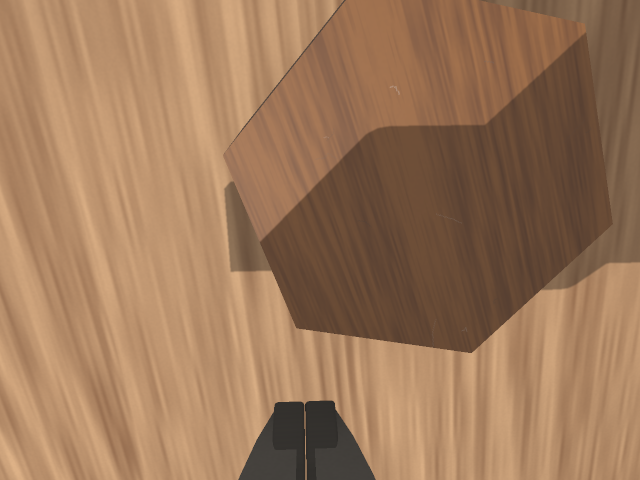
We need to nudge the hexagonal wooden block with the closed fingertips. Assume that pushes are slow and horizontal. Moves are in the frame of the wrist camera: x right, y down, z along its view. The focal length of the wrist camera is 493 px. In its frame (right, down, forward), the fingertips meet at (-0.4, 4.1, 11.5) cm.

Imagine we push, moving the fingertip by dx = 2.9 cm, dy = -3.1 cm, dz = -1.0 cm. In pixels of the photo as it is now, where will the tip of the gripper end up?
(439, 289)

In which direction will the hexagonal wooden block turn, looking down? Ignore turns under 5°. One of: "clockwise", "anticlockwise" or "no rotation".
anticlockwise

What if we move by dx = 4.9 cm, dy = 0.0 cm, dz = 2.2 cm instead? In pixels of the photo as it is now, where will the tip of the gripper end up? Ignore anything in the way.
(485, 389)

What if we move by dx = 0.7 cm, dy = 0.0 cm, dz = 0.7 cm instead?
(335, 407)

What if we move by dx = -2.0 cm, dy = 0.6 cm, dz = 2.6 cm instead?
(236, 404)

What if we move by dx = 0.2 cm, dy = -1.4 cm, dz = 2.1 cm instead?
(314, 340)

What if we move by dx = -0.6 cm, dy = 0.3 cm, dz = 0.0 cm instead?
(280, 431)
